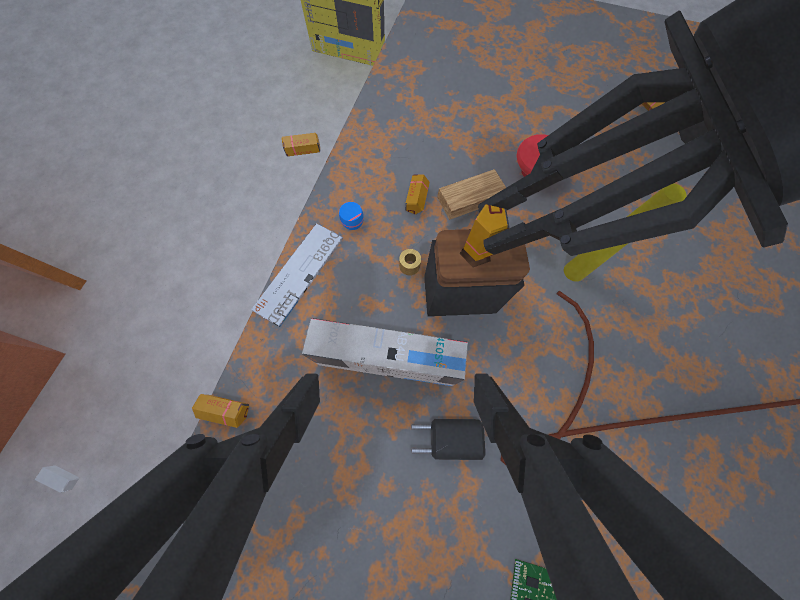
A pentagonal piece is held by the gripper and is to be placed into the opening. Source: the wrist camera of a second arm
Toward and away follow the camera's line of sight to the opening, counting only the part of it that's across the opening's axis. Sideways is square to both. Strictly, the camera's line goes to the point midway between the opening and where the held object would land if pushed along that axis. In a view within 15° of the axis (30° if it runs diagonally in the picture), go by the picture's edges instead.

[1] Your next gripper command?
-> It's lined up and straight, so guide it straight in.
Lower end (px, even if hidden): (478, 248)
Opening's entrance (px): (476, 252)
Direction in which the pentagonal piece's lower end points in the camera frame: [-0.01, 0.33, 0.94]
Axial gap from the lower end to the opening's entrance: 7 mm
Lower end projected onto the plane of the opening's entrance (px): (476, 252)
